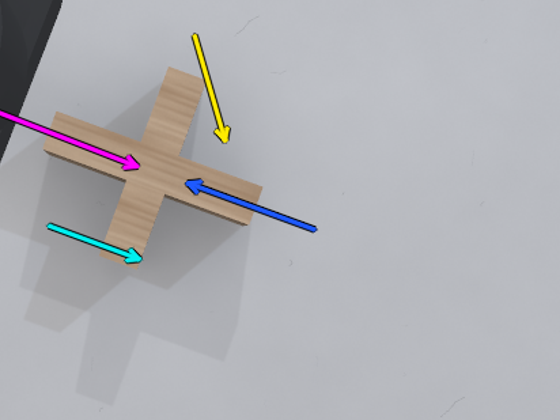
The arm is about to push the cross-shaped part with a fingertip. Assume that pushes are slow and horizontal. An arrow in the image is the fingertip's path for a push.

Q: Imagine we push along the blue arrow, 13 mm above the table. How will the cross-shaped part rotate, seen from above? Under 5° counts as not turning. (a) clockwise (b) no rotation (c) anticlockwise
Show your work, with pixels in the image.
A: The push goes from (314, 229) to (188, 183).
In the image, it goes mostly left.
The center of mass is at (152, 170).
The push's line passes through the center of mass.
Pushing left, through the center of mass, slides it with almost no turn.
Answer: b
